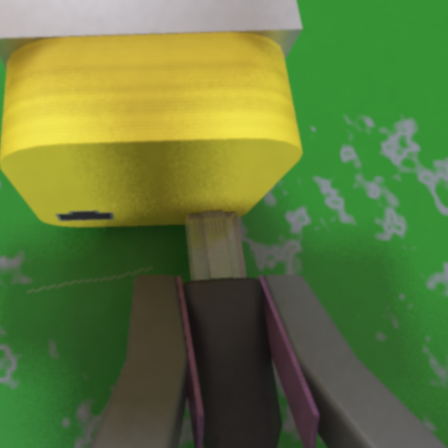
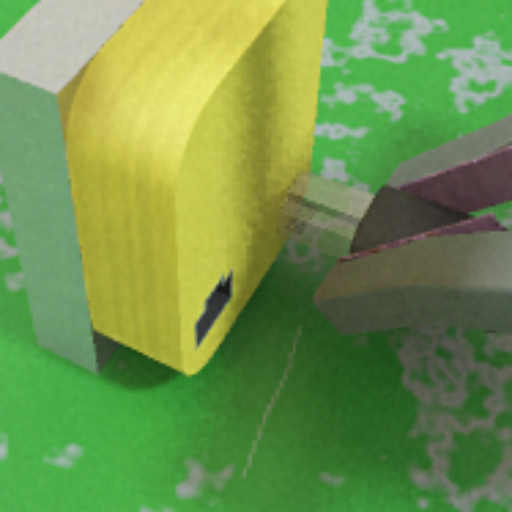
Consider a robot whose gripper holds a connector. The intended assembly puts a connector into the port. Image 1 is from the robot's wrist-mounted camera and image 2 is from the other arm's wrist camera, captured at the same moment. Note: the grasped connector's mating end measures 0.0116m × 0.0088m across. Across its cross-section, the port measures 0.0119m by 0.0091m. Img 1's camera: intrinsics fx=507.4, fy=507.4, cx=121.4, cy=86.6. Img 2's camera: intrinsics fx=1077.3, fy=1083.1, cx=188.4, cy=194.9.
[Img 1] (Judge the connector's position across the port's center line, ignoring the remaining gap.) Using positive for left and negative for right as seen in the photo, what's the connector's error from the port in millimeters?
-29.8 mm
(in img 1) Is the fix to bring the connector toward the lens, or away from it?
Toward the lens, 3.1 mm.
